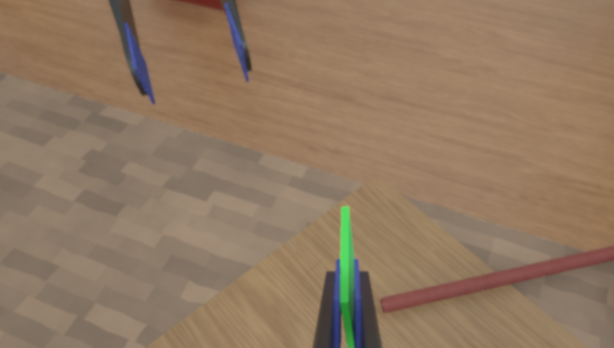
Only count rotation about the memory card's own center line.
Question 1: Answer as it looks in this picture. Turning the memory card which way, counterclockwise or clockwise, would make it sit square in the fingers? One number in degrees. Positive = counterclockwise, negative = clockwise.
-4.5
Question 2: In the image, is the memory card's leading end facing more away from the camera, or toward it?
Away
